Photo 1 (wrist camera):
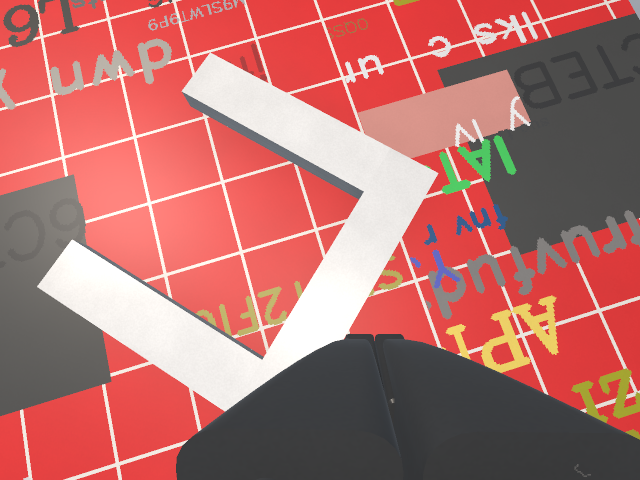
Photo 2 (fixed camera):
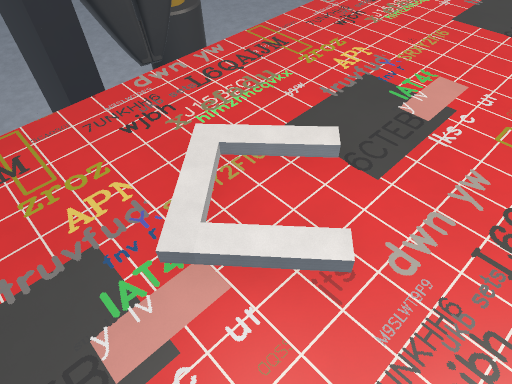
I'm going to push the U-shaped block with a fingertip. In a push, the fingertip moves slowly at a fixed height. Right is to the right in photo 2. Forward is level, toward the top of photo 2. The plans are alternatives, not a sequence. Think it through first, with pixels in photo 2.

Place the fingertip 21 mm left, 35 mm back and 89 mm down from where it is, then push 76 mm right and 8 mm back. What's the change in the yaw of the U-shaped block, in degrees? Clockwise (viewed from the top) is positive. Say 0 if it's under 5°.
Center of mass: (244, 185)
Path: (144, 195) to (242, 202)
Looking along the push, its line passes 17 mm right of the center of mass.
Pushing on the right turns it counterclockwise.
Answer: -17

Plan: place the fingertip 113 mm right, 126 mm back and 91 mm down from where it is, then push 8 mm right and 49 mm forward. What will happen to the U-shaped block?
Center of mass: (244, 185)
Path: (336, 307) to (338, 239)
Looking along the push, its line passes 73 mm right of the center of mass.
Pushing on the right turns it counterclockwise.
Answer: It slides, and turns counterclockwise by about 20° (seen from above).

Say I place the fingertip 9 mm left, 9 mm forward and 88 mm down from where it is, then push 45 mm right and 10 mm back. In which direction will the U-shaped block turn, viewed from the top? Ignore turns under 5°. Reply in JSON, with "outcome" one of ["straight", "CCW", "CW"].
Center of mass: (244, 185)
Path: (168, 155) to (219, 162)
Looking along the push, its line passes 20 mm left of the center of mass.
Pushing on the left turns it clockwise.
Answer: {"outcome": "CW"}
